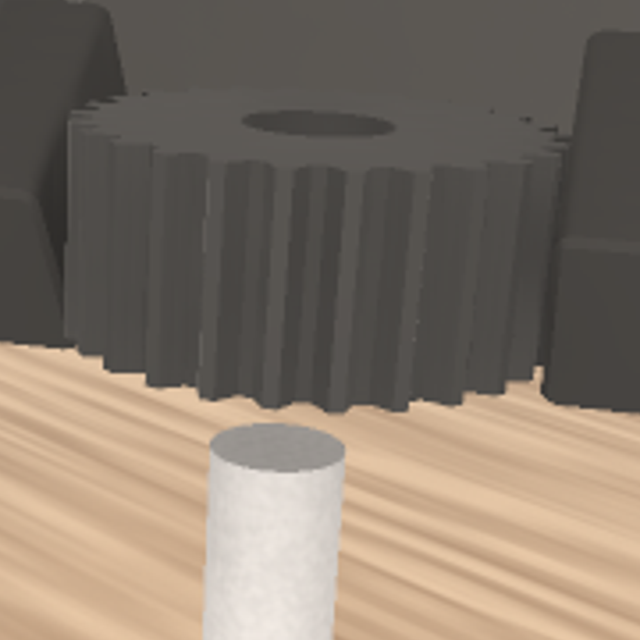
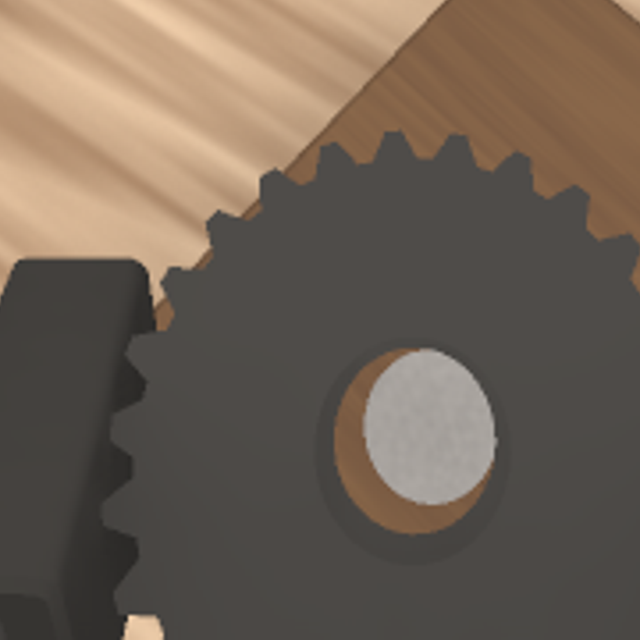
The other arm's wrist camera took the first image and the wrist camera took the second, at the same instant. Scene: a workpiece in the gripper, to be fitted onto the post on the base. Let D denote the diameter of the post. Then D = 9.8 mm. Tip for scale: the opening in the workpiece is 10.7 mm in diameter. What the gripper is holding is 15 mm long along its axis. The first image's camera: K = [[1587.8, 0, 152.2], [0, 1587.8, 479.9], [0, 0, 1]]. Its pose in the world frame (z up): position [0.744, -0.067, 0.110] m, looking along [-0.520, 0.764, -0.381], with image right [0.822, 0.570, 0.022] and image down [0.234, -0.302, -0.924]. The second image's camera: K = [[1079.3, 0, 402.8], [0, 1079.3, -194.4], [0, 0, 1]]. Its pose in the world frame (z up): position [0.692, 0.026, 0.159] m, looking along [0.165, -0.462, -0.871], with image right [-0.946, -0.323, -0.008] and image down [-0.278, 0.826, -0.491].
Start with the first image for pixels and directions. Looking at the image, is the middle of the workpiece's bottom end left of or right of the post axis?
right
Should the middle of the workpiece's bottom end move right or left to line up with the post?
left
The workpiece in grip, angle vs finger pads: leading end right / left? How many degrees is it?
left, 1°
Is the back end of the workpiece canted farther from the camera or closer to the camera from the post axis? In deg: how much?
farther, 1°
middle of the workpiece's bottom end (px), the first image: (303, 333)
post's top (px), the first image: (277, 446)
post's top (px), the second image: (431, 424)
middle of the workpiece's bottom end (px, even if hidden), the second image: (414, 437)
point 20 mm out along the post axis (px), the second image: (436, 427)
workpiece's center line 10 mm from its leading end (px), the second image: (413, 443)
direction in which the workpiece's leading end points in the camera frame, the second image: [0.02, 0.48, 0.88]
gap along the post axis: 8.4 mm
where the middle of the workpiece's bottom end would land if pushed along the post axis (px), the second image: (414, 435)
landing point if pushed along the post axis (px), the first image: (296, 445)
